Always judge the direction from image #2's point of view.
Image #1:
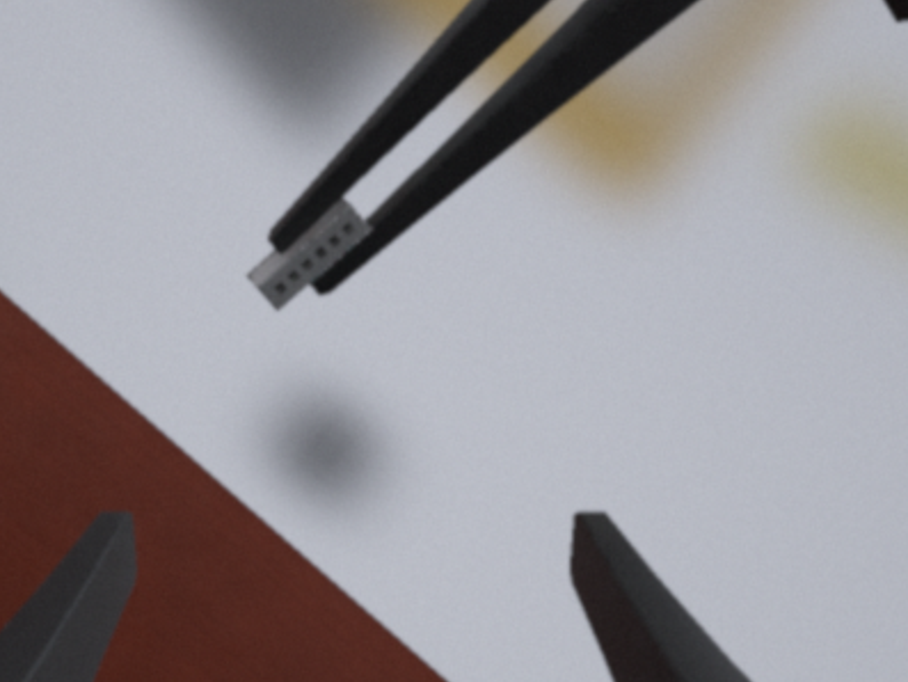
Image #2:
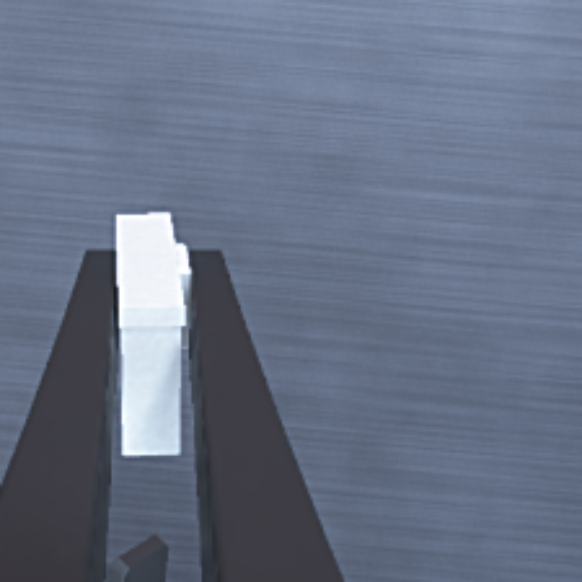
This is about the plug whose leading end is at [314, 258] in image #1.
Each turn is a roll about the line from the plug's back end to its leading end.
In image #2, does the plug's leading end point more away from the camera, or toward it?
Away
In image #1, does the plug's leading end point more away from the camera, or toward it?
Toward
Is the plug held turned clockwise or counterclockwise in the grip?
Counterclockwise
